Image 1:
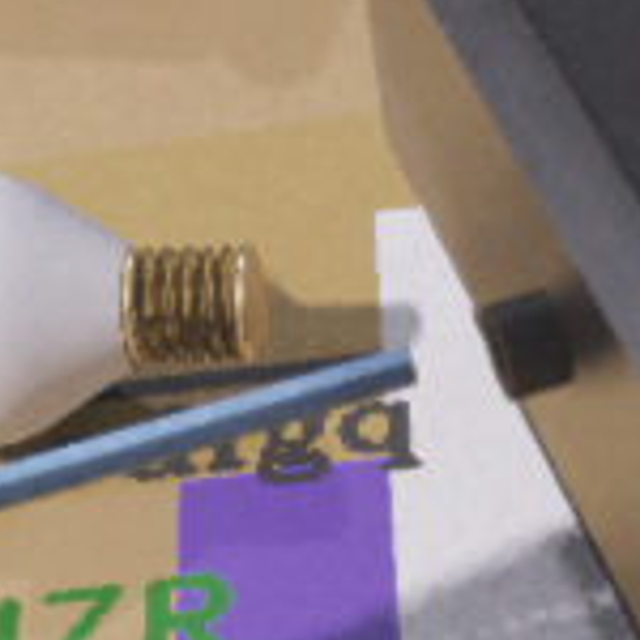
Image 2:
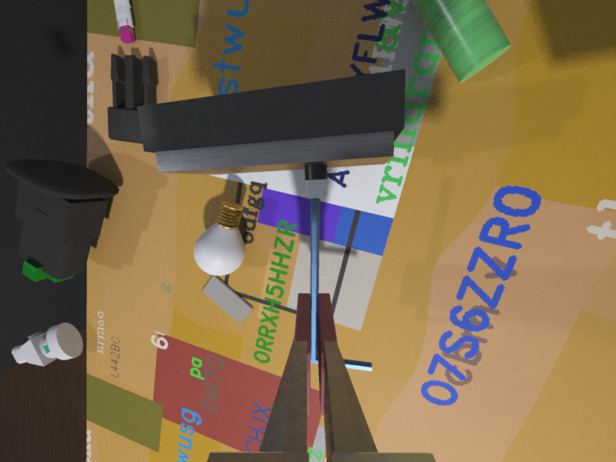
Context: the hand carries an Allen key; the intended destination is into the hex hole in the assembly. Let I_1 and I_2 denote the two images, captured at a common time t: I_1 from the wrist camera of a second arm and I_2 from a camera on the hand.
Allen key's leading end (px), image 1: (414,365)
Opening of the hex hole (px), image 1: (496,354)
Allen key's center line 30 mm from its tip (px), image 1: (29,480)
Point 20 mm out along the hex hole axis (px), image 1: (248,429)
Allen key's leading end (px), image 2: (315,198)
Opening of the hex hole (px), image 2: (316,179)
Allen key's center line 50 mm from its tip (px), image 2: (314,321)
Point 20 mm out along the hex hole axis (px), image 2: (318,234)
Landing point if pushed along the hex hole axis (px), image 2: (314,179)
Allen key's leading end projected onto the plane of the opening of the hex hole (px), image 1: (494,341)

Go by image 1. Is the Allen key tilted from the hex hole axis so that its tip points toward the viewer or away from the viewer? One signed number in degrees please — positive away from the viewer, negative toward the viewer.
-5

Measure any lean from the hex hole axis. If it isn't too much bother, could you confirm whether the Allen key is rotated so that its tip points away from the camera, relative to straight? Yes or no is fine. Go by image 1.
No

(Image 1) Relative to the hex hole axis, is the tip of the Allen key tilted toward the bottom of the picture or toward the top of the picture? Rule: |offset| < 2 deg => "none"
none

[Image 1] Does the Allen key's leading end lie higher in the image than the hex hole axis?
Yes

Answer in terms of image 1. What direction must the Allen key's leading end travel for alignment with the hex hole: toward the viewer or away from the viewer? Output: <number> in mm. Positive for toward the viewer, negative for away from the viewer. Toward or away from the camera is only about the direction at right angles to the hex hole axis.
-1

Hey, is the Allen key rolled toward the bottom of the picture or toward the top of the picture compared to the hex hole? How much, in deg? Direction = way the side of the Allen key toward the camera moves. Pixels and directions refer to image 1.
Hard to tell from this view: probably between 11 deg up and 32 deg down. I'd look again from closer, or from another side.

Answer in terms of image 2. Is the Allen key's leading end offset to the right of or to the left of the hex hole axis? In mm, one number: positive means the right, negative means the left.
-1

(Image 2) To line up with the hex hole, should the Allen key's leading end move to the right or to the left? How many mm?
Right, 1 mm
